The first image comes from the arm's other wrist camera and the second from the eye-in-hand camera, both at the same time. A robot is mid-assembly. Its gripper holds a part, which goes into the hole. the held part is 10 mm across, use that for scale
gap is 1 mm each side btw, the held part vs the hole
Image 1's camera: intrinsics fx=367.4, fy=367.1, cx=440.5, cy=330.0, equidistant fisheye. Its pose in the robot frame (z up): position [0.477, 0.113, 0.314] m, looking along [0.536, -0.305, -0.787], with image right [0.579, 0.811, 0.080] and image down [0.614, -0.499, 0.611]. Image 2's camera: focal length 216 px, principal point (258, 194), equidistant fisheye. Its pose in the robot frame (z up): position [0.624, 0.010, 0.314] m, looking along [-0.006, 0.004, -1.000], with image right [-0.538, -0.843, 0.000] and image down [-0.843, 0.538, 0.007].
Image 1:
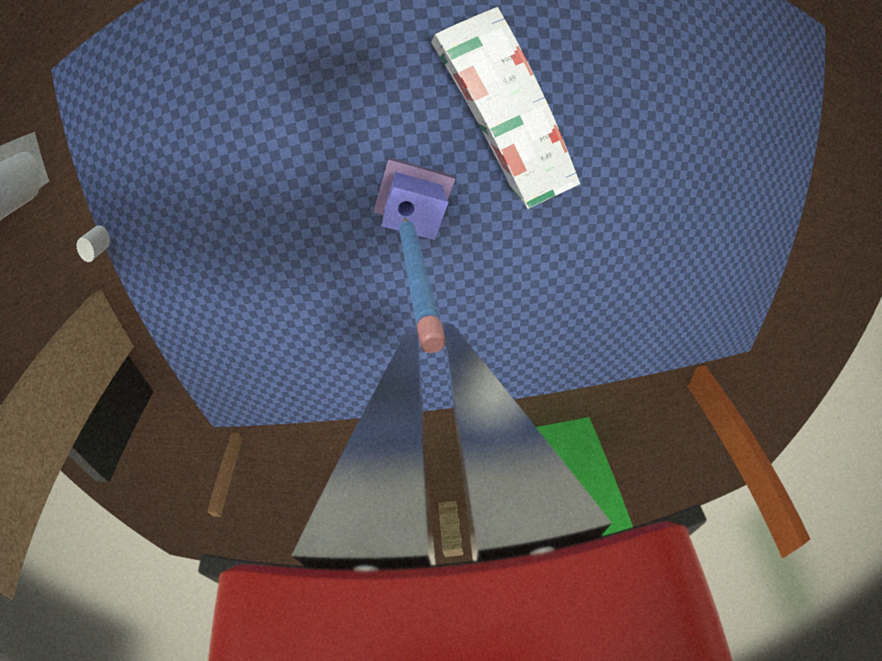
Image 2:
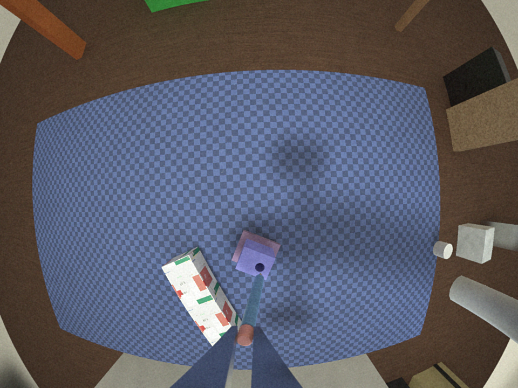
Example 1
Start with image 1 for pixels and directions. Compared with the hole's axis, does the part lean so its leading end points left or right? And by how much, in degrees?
5° left
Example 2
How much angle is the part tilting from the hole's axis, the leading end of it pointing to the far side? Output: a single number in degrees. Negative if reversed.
-1
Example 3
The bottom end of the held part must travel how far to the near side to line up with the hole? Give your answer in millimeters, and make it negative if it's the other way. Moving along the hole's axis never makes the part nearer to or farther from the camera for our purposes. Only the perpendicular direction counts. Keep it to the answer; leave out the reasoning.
-0.1
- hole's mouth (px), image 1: (406, 208)
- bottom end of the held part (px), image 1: (404, 217)
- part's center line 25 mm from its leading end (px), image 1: (408, 232)
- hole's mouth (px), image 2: (259, 267)
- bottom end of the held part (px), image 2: (260, 273)
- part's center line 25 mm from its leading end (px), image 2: (258, 281)
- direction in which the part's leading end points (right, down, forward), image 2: [0.08, 0.03, 1.00]
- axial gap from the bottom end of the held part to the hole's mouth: 19.9 mm
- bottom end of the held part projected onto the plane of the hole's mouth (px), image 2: (260, 267)
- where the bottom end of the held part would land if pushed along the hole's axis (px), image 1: (404, 208)
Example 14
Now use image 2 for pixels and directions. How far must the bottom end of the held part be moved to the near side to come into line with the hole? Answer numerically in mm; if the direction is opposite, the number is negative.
0.2
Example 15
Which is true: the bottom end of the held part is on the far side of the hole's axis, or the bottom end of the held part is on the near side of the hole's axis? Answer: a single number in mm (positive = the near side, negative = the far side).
-0.2
